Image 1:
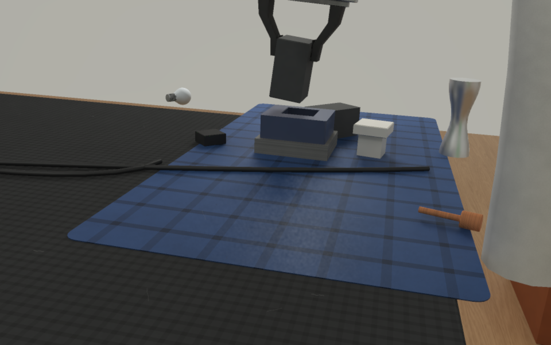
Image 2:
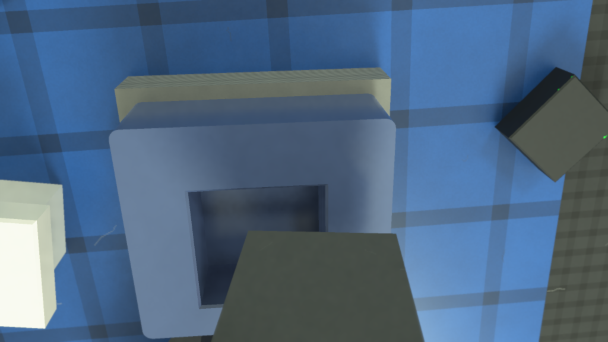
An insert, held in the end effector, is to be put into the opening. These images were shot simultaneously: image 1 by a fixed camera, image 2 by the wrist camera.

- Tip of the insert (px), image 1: (288,96)
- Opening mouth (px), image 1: (300,111)
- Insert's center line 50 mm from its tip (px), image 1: (294,58)
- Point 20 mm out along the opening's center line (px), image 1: (301,96)
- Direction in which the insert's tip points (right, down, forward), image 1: [-0.14, 0.91, 0.39]
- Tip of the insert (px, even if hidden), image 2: (321,293)
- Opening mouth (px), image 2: (260,249)
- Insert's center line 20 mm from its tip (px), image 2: (319,336)
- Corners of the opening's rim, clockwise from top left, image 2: (187,193), (325,186), (326,299), (201,306)
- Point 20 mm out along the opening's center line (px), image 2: (260,286)
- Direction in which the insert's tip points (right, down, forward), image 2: [0.05, -0.34, 0.94]
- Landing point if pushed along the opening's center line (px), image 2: (316,262)
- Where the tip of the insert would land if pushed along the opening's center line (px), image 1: (288,109)
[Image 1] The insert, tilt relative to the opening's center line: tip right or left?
Left
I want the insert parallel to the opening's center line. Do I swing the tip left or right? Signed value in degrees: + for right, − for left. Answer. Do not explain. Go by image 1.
+6
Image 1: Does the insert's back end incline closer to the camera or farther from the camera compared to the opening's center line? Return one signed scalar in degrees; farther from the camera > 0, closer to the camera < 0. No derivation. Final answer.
-5
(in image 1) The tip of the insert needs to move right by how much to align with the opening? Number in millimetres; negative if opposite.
+15.9
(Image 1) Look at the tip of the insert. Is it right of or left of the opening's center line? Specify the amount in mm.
Left, 15.9 mm
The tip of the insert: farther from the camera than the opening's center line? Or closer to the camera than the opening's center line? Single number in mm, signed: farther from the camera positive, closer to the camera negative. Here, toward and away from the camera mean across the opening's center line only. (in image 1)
+9.8
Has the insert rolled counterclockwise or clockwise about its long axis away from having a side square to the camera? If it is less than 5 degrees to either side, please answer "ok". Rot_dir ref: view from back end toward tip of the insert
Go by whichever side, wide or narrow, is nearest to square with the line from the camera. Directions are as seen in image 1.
Clockwise
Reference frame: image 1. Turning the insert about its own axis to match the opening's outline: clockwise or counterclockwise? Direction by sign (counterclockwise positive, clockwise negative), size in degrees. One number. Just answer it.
+1
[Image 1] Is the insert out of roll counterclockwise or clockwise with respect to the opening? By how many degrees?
Clockwise, 1 degree
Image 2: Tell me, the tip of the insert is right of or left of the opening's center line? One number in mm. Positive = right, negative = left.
+17.4
